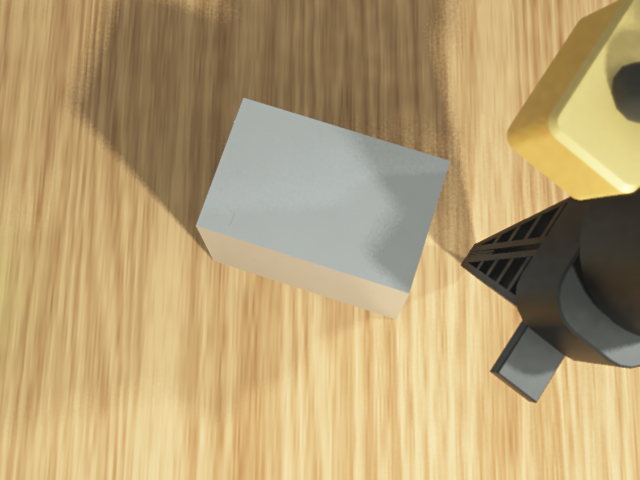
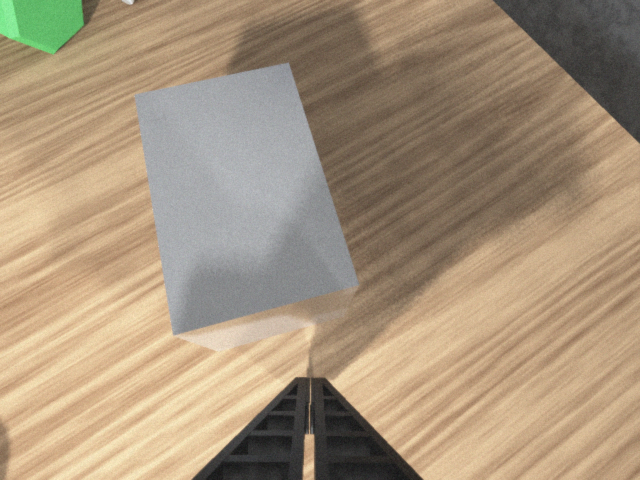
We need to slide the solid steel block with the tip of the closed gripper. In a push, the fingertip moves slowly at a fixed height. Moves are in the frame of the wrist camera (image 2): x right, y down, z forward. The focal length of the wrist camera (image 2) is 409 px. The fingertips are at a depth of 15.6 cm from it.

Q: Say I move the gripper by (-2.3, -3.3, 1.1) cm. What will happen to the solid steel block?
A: It slides, and turns clockwise by about 10° (seen from above).
